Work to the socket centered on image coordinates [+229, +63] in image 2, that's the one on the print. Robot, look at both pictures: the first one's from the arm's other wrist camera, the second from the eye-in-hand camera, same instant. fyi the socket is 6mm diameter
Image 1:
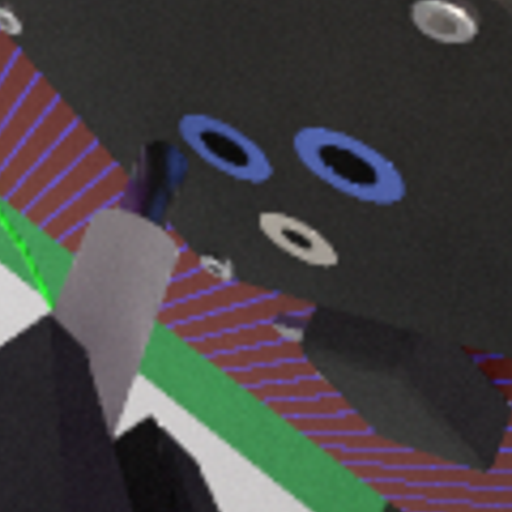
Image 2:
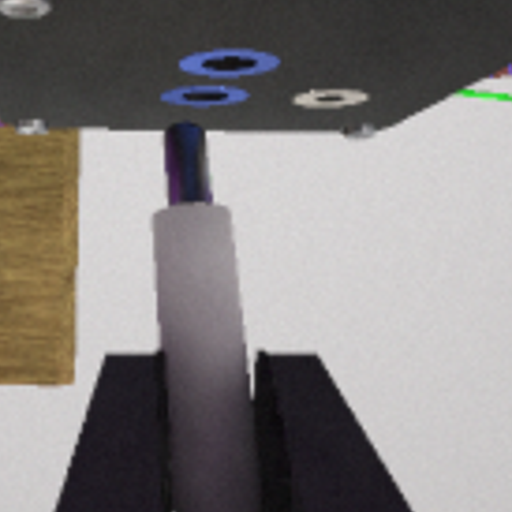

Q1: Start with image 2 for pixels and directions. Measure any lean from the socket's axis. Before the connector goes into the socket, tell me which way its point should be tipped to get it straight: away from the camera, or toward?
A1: Toward
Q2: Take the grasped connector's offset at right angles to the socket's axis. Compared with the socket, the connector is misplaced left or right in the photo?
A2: Left
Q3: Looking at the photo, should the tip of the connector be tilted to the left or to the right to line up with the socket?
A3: To the right.
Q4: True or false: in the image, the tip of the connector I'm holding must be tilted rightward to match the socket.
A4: True
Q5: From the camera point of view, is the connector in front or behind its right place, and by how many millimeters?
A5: Behind, 20.6 mm
